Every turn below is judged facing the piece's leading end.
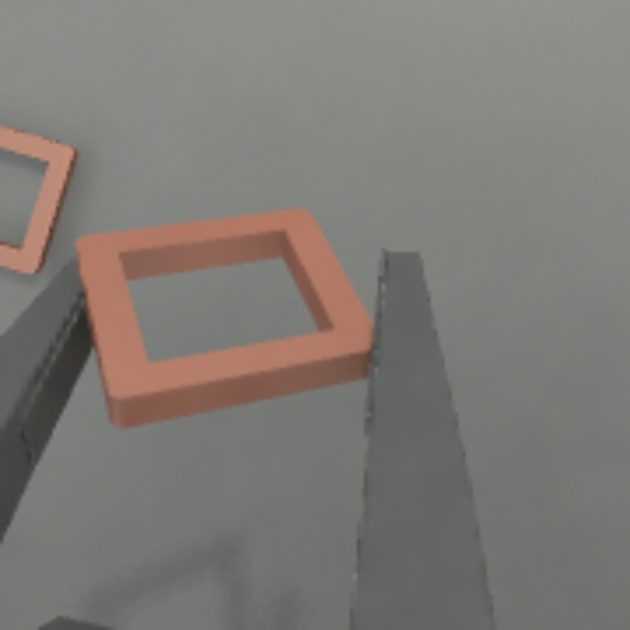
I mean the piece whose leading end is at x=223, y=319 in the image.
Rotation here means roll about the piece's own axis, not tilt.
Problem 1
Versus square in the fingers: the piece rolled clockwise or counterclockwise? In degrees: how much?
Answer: 24° clockwise
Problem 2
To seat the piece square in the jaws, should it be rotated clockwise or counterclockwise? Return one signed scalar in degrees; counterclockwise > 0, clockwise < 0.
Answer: 24
